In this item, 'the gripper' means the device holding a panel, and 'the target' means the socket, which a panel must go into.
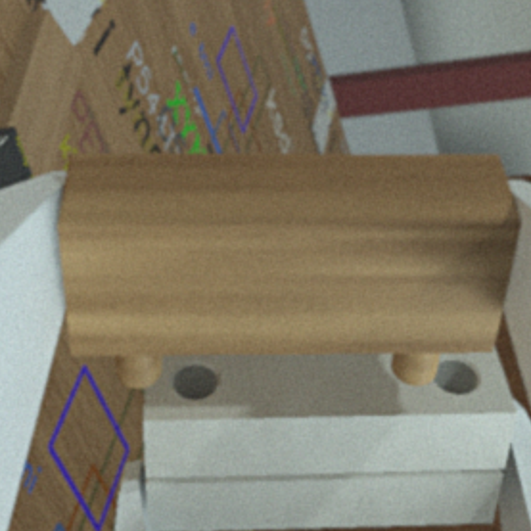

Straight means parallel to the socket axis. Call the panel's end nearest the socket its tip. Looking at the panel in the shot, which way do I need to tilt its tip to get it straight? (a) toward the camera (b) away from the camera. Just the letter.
a
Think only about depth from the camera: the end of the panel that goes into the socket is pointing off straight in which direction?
Away from the camera
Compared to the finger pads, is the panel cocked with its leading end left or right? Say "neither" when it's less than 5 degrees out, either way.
neither
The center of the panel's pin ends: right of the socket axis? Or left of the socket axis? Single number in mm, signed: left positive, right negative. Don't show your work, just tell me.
6.6
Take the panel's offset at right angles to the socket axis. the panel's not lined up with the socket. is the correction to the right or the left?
to the right
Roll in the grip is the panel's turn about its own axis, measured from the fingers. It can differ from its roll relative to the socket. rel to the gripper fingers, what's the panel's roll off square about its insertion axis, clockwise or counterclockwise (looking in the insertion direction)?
counterclockwise
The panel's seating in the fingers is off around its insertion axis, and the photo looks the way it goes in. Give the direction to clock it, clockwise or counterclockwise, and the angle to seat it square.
clockwise, 3°
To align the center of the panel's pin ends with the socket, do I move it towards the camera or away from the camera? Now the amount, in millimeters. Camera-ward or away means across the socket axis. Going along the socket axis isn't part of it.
Away, 5.1 mm
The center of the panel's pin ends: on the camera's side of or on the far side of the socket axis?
Camera's side
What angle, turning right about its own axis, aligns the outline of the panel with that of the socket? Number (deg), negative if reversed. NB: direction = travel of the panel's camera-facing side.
1
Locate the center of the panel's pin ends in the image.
[276, 371]
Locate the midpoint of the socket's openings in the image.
[326, 377]
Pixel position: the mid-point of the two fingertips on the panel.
[284, 215]
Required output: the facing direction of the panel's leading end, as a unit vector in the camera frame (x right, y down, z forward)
[-0.03, 0.82, 0.57]
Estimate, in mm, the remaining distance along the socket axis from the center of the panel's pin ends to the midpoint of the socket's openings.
5.6 mm
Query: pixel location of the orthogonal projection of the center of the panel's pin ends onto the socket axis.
[328, 347]
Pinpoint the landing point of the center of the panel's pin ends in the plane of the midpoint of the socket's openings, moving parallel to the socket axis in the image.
[275, 402]
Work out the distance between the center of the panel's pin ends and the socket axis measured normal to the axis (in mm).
8.3 mm
